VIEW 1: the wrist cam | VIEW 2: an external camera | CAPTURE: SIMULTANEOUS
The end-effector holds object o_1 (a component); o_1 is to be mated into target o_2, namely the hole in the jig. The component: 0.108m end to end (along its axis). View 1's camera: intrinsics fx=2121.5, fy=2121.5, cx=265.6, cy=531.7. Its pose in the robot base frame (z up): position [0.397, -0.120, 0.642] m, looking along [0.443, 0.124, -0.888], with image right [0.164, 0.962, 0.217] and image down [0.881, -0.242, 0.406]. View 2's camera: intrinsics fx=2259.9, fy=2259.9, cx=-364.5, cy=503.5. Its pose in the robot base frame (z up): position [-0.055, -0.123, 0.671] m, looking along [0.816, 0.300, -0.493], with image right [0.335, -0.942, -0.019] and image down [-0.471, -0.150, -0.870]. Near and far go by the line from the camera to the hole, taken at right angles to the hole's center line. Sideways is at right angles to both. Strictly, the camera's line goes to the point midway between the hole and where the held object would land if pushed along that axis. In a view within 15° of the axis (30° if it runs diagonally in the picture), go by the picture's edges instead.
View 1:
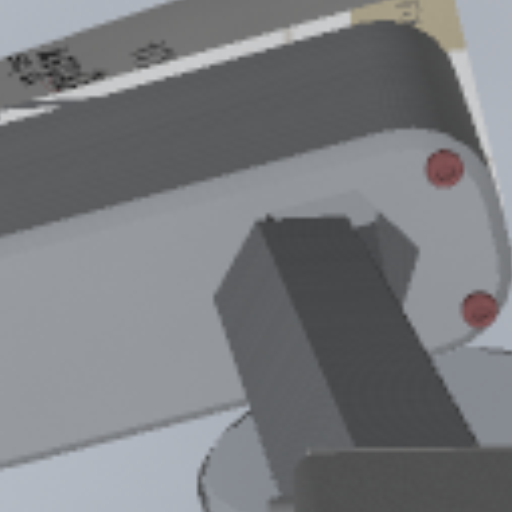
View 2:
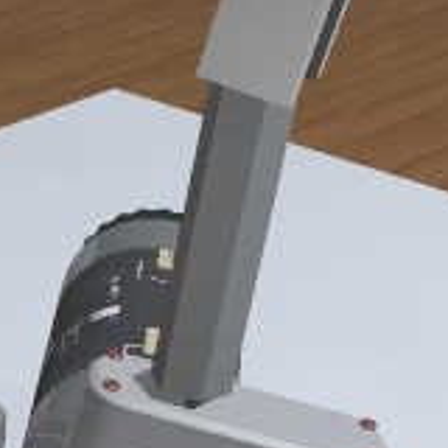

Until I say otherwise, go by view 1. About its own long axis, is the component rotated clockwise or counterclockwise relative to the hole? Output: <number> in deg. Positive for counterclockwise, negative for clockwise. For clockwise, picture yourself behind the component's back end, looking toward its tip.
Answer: -15

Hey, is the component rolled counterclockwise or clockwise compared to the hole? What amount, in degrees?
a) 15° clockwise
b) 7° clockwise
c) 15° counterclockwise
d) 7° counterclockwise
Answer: a

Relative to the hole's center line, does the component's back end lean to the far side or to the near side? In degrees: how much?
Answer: 1° to the near side

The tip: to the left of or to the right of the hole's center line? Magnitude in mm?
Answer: 3.9 mm left

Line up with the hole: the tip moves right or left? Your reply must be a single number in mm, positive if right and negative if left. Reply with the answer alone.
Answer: +3.9

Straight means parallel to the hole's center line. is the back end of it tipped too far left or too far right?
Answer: right

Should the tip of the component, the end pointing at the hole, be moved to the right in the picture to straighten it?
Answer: Yes

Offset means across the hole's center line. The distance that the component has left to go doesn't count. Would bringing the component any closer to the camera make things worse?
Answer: No
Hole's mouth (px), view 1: (332, 273)
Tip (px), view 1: (301, 292)
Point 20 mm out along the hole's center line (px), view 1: (340, 337)
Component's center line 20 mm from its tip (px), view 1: (329, 352)
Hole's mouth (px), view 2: (172, 388)
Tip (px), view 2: (190, 382)
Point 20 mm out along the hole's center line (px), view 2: (196, 320)
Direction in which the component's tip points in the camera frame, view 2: [-0.07, 0.86, 0.51]
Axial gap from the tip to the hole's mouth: 2.7 mm
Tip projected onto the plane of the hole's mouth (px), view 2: (187, 391)
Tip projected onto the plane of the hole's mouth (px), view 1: (301, 284)
